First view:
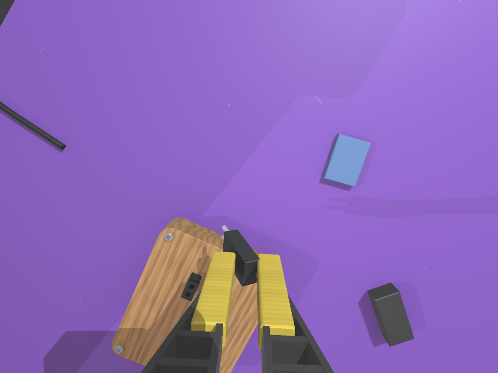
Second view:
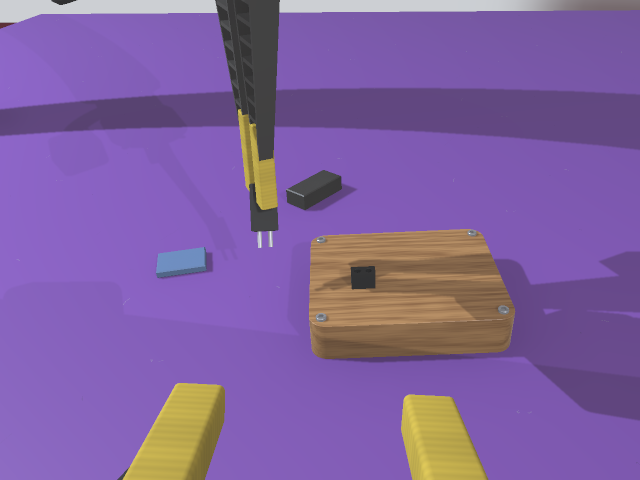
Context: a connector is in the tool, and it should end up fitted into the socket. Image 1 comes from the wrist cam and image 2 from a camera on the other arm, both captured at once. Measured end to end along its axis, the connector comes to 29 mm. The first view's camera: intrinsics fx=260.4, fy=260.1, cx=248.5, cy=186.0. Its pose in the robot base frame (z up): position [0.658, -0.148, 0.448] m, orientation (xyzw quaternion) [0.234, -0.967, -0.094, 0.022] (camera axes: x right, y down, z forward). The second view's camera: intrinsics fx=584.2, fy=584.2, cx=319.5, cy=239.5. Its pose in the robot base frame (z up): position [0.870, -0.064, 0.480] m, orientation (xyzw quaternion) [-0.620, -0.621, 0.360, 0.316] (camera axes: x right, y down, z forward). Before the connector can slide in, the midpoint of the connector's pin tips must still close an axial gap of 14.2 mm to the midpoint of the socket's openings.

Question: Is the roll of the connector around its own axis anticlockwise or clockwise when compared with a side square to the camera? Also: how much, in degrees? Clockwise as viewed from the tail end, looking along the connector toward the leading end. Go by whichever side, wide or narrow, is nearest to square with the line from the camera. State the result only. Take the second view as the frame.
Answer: Anticlockwise, 16°
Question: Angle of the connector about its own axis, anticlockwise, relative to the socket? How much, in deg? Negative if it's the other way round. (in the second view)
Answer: 23
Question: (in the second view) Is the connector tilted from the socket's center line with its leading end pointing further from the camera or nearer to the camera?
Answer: Nearer
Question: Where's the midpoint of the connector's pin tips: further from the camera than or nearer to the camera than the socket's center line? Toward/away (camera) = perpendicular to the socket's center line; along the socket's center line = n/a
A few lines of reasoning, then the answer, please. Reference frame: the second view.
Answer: The second view: leading end at [265, 247], socket at [363, 270]
The first view: leading end at [223, 232], socket at [189, 290]
Let g be the gap along the axis, d the offset away from the second view's camera, and s the offset to the right in the second view
s ≈ -44.1 mm
In the second view it looks 11.2 mm out along the axis: 0.81 g + 0.58 d + 0.06 s = 11.2
In the first view it looks 4.9 mm across the axis (right is positive): 1.0 d - 0.02 s = 4.9
Solving: g = 14.2 mm, d = 4.0 mm
Final answer: Further
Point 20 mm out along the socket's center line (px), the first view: [180, 315]
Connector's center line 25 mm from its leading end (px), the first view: [246, 266]
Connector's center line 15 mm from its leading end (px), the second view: [264, 214]
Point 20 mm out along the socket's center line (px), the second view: [362, 234]
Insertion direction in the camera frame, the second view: [0.05, 0.84, 0.54]
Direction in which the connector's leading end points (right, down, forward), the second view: [0.04, 1.00, 0.07]
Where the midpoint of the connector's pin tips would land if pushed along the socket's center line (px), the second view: [268, 272]
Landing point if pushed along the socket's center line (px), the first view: [226, 222]
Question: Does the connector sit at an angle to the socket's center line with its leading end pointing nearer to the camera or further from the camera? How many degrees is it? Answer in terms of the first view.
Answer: Nearer, 4°
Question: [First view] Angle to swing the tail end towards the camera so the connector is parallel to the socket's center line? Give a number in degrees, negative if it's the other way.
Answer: 4
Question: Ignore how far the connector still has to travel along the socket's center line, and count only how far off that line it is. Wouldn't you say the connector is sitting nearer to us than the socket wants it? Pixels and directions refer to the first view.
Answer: Yes
